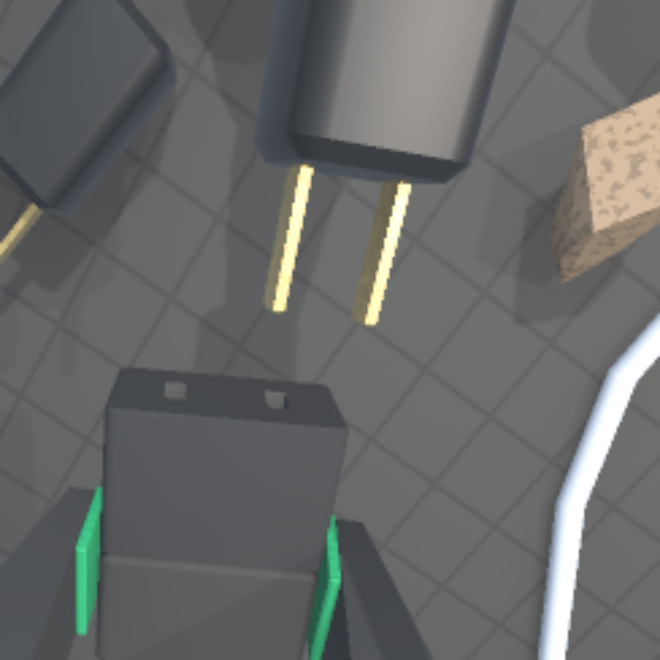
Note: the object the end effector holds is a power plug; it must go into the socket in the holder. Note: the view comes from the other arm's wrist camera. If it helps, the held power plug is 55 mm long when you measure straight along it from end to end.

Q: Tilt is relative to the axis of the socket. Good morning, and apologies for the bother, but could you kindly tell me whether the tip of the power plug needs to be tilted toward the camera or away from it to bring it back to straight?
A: Away

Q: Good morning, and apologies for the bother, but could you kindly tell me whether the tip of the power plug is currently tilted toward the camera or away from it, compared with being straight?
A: Toward

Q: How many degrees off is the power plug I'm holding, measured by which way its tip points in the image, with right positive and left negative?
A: -3°

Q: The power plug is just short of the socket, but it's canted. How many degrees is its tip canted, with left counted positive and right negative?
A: +3°

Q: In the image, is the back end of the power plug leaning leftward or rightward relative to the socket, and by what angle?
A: Rightward, 3°

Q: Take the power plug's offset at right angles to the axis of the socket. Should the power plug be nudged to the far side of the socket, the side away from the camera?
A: No

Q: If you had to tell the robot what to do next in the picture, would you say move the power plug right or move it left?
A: I'd say move it left.
